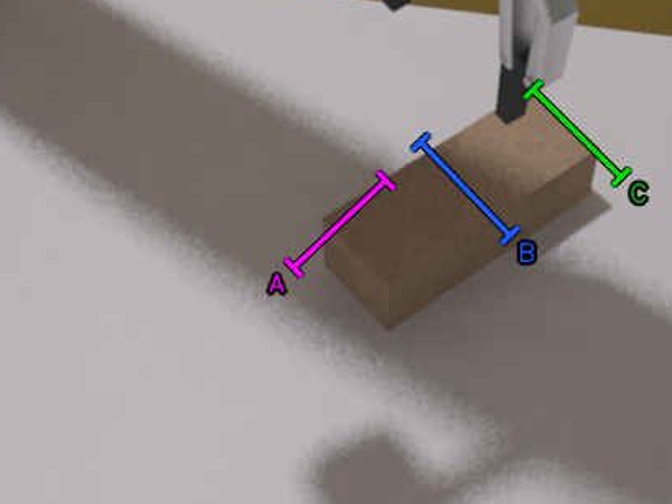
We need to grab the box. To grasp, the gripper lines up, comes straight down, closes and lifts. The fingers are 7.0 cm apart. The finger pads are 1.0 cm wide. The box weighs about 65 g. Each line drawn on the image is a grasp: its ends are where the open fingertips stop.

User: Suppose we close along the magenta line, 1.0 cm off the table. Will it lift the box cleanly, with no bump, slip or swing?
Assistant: No.
